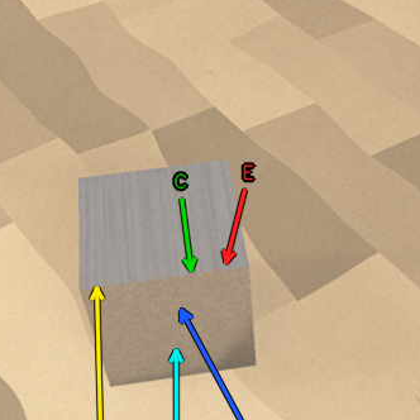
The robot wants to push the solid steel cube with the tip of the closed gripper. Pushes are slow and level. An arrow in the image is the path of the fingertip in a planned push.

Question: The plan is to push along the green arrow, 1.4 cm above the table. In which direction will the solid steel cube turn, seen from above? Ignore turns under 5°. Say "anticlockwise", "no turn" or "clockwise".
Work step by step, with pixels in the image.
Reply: The push goes from (181, 199) to (191, 269).
In the image, it goes mostly down.
The center of mass is at (169, 273). Projected to the push's height, it's at (172, 290).
The push's line passes right of the center of mass.
Pushing down, right of the center of mass, turns it clockwise.
Answer: clockwise
